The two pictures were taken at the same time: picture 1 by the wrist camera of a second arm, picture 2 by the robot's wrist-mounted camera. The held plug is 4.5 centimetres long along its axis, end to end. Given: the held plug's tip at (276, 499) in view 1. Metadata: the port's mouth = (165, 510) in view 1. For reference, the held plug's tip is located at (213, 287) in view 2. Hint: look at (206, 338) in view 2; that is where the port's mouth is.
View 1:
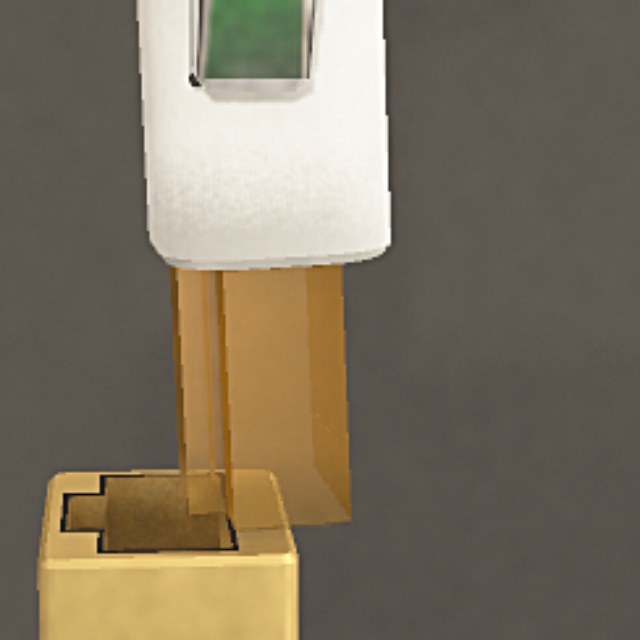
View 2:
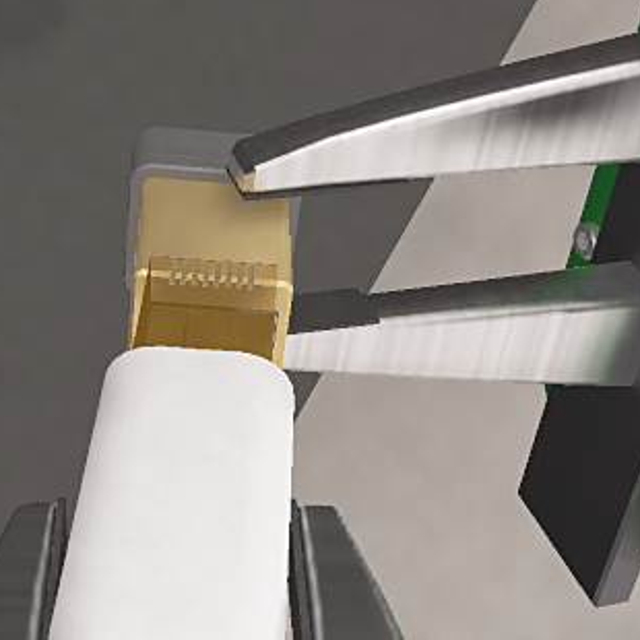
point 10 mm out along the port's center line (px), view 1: (163, 347)
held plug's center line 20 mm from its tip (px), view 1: (262, 164)
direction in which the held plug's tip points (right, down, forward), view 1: [0.05, 0.99, 0.10]
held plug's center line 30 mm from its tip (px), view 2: (180, 555)
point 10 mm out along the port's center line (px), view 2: (204, 413)
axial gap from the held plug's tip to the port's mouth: 0.6 mm
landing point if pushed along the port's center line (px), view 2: (213, 283)
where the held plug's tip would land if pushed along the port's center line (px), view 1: (276, 509)

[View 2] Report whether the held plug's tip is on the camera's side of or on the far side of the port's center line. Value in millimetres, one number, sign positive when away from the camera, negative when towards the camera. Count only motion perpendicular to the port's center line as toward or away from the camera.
-6.6

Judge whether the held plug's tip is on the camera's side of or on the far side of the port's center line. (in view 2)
camera's side

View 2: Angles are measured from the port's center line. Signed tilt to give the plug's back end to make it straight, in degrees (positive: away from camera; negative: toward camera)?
-2°

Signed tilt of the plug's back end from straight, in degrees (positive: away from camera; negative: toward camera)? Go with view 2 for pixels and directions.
+2°

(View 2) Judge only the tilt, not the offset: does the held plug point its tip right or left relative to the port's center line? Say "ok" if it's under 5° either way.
ok

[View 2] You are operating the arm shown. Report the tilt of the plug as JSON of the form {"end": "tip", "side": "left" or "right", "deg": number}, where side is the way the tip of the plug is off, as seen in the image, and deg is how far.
{"end": "tip", "side": "right", "deg": 4}

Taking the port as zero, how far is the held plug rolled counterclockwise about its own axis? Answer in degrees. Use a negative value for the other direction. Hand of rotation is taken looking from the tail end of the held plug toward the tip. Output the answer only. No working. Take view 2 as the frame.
4

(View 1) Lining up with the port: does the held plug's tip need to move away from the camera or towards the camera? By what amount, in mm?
towards, 0.3 mm

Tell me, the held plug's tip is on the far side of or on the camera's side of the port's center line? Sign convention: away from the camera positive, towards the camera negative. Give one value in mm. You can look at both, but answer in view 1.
0.3
